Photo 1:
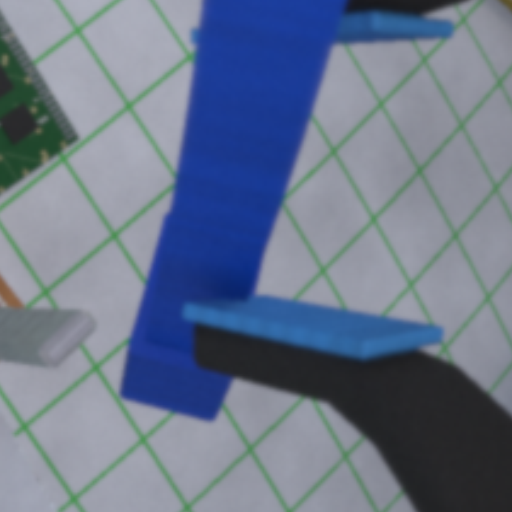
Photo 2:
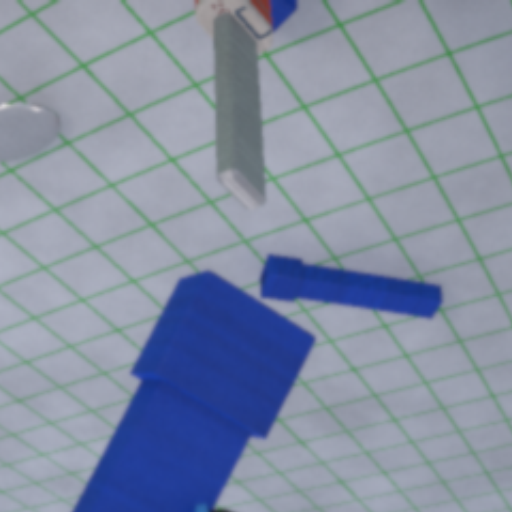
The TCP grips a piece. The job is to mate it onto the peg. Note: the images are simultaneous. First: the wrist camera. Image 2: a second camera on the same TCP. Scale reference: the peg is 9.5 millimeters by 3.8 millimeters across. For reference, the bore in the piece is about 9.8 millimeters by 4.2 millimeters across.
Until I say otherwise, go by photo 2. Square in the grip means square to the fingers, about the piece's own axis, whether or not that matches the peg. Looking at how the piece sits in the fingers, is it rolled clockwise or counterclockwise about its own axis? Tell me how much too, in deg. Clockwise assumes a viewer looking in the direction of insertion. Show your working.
Across its leading end, its midline runs from (192, 272) to (300, 339)
Square in the fingers, that would run from (189, 275) to (305, 337)
So it's rolled about 14° clockwise
Answer: clockwise, 14 degrees
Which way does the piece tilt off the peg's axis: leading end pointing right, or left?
right
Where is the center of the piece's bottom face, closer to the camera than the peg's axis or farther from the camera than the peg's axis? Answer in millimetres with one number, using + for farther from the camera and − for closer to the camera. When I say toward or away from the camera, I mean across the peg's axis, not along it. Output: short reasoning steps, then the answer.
Photo 2: leading end at (247, 306), peg at (241, 194)
Photo 1: leading end at (185, 343), peg at (71, 339)
Let g be the gap along the axis, d the offset away from photo 2's camera, and s the offset to the right in photo 2
s ≈ 0.5 mm
In photo 2 it looks 14.9 mm out along the axis: 0.74 g + 0.67 d = 14.9
In photo 1 it looks 13.7 mm out along the axis: 0.42 g - 0.88 d + 0.21 s = 13.7
Solving: g = 23.8 mm, d = -4.1 mm
Answer: -4.1
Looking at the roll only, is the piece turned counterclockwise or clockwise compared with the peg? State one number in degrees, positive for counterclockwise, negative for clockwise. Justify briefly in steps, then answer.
Across its leading end, its midline runs from (192, 272) to (300, 339)
Matched to the peg, that would run from (210, 273) to (282, 336)
So it's rolled about 28° counterclockwise
Answer: 28
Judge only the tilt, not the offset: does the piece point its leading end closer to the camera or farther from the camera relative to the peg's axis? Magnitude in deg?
closer, 20 degrees
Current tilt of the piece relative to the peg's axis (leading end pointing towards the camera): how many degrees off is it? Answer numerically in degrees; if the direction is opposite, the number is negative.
20
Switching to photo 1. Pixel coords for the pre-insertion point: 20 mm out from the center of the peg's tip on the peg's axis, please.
(140, 344)
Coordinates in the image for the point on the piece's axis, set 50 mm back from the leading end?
(245, 116)
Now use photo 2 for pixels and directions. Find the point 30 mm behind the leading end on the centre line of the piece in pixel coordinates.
(144, 505)
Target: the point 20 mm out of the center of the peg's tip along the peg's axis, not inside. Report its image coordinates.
(243, 301)
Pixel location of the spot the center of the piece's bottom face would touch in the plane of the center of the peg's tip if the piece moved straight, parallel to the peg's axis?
(244, 176)
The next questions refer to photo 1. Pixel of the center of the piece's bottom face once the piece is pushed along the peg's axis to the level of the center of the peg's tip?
(98, 337)
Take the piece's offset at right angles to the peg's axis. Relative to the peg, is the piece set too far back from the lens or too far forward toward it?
Too far back from the lens, 4.1 mm.
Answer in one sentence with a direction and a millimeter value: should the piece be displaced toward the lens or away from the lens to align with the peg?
It should be displaced 4.1 mm toward the lens.
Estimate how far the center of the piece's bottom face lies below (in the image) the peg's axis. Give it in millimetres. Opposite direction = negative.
-0.5
